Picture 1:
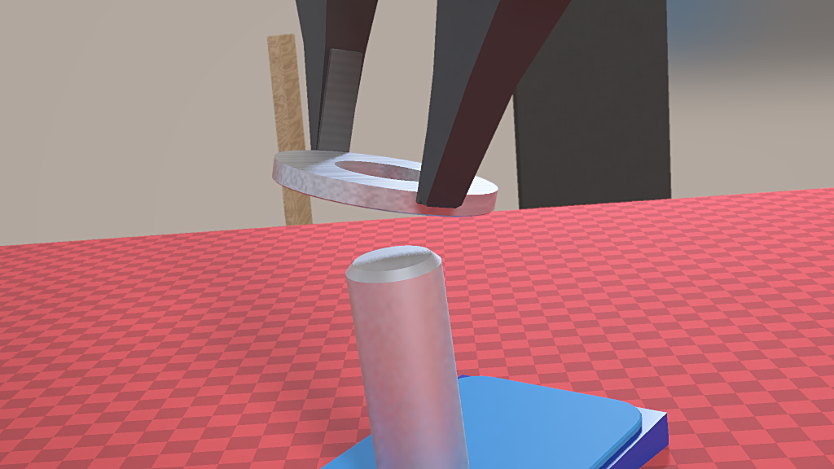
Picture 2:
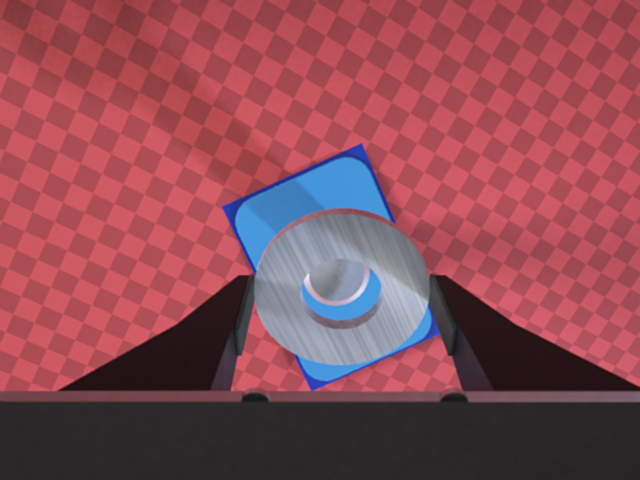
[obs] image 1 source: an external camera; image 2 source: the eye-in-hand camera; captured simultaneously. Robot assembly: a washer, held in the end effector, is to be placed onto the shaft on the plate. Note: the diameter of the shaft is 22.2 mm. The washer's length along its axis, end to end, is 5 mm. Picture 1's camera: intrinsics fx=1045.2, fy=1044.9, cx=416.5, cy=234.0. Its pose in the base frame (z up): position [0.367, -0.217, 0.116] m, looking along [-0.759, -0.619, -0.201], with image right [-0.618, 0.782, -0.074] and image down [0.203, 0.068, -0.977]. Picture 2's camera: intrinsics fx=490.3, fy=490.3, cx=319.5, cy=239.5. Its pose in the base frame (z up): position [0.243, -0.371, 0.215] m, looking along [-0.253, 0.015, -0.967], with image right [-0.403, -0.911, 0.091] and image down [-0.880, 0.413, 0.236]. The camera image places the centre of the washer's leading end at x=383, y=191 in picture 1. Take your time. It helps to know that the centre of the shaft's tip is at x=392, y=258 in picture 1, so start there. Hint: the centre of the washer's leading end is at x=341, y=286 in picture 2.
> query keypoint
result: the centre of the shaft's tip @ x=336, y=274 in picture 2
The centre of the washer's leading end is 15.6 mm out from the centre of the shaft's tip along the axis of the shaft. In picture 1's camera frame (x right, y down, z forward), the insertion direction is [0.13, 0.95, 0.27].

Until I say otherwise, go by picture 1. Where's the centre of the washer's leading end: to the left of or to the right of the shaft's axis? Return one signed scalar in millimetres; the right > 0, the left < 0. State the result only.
0.3

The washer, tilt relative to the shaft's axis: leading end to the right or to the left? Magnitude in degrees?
left, 16°

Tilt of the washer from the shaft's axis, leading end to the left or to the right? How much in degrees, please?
left, 16°

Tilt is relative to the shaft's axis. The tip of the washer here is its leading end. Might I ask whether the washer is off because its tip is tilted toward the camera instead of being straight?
Yes
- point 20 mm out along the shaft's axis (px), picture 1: x=379, y=173
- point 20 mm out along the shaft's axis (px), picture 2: x=342, y=289
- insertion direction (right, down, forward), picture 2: [-0.05, -0.15, 0.99]
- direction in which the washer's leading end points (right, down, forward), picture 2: [0.00, -0.43, 0.90]
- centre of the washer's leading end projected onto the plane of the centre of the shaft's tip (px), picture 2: x=336, y=275
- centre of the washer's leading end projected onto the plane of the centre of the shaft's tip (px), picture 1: x=393, y=257

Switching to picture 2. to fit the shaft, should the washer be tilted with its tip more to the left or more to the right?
left

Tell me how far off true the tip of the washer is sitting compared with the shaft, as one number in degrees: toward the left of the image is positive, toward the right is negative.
-3°
